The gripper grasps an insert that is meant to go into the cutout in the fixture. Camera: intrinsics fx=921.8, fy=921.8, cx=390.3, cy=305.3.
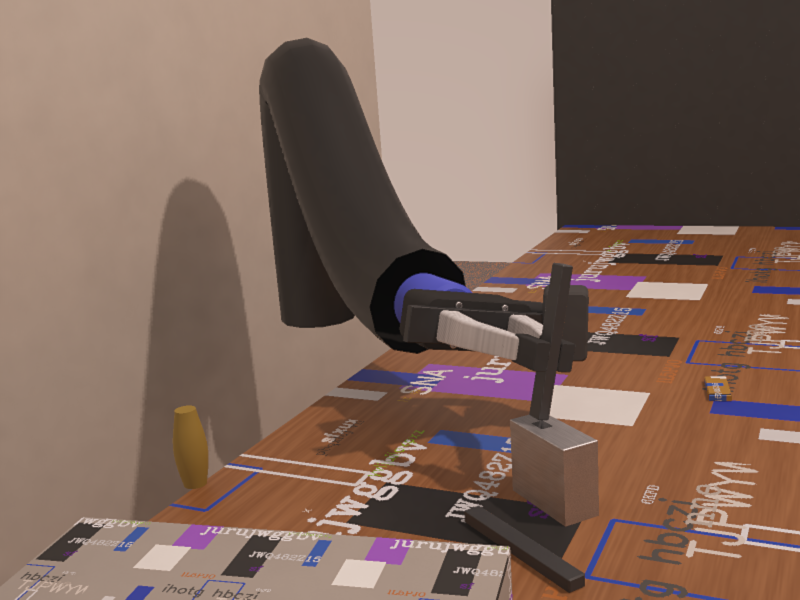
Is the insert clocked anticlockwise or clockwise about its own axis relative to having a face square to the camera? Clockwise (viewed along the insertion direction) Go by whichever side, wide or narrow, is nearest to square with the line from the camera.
Anticlockwise

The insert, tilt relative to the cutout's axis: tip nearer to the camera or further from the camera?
Nearer

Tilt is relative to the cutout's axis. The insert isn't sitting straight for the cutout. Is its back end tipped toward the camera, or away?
Away

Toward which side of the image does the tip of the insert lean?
Left

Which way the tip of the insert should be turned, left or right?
It should be turned to the right.

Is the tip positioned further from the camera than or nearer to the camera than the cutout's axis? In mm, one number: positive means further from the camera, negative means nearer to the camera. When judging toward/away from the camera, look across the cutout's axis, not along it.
3

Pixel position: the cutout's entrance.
(542, 424)

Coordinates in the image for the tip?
(538, 417)

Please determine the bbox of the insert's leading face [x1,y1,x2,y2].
[530, 415, 547, 420]

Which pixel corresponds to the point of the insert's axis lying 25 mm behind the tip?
(545, 375)

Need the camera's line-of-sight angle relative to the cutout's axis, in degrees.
67°

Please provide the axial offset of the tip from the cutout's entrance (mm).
3 mm

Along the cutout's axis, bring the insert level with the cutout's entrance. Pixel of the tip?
(539, 423)
